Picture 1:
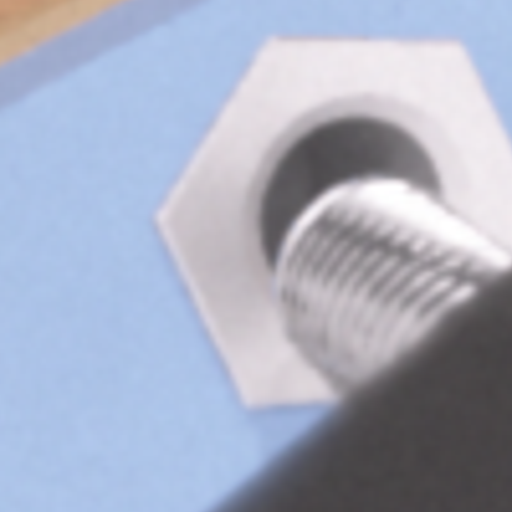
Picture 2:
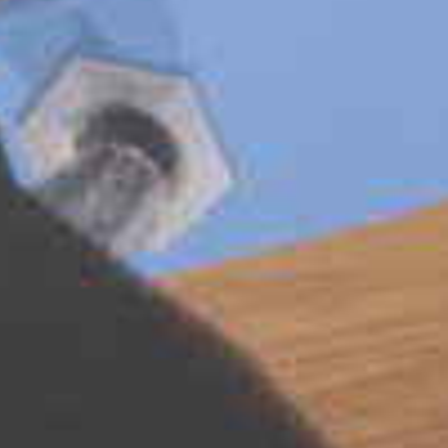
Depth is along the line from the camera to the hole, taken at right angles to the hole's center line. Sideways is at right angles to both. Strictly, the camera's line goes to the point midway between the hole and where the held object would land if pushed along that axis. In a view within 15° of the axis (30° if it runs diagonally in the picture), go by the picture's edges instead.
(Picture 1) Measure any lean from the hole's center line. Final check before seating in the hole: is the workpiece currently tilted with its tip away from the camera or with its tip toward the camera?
It is tilted with its tip 6° toward the camera.
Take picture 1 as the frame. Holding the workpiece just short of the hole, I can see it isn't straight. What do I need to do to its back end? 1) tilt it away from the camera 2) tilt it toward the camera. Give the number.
2
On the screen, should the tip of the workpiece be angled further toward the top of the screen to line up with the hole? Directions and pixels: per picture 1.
No
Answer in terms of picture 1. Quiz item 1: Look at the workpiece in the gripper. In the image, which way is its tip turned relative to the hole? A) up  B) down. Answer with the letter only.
A
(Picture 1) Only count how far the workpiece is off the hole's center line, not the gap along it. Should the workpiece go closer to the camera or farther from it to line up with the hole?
Farther
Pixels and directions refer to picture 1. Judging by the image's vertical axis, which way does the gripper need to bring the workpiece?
Up
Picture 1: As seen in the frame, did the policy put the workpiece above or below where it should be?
Below
